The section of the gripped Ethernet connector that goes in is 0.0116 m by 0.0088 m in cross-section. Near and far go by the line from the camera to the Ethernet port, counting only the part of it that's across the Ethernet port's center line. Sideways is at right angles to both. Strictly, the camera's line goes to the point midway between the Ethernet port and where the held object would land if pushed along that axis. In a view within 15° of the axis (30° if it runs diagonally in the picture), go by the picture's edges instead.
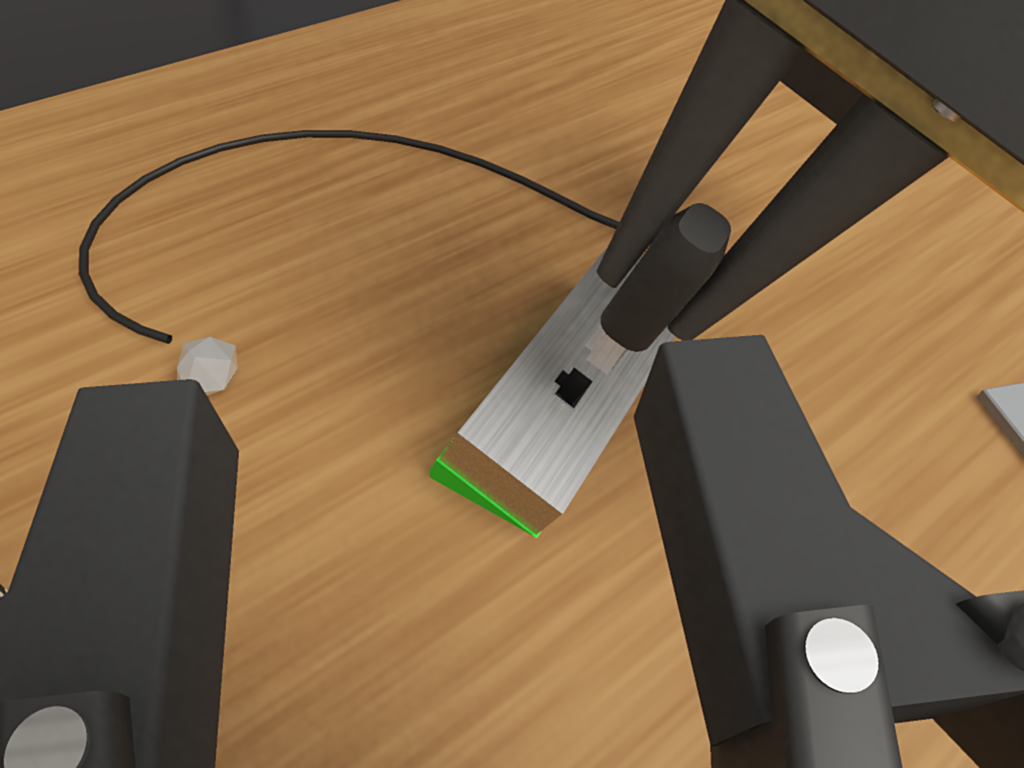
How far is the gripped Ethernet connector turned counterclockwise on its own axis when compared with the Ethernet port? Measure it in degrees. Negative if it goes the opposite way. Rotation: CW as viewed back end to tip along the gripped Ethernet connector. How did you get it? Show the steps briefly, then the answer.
Across its tip, its midline runs from [592, 342] to [620, 363]
Matched to the Ethernet port, that would run from [592, 342] to [620, 363]
So it's rolled about 0°
Answer: 0
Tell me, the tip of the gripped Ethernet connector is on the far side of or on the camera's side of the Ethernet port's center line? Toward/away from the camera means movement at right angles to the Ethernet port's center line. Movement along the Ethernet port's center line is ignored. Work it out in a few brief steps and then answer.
Tip at [606, 352], Ethernet port at [574, 387]
Gap along the axis ≈ 26.7 mm
Pushed straight in, it lands at [565, 399]
Its miss has a component of 14.6 px towards the camera
Scale that way ≈ 2.83 px/mm
Offset = 14.6 / 2.83 = 5.2 mm
Answer: Camera's side
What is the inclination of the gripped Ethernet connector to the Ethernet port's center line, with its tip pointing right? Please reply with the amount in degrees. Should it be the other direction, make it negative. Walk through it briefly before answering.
Tip at [606, 352]
30 mm back along its center line: [660, 284]
If it were straight, that would be at [666, 286]
The difference has a component of 5.6 px left
At about 4.55 px/mm, that's 5.6 / 4.55 = 1.2 mm
Its back end leans asin(1.2 / 30) = 2° that way, so its tip points right
Answer: 2
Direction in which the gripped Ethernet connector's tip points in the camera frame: [-0.29, 0.48, 0.83]
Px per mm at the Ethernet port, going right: 3.5
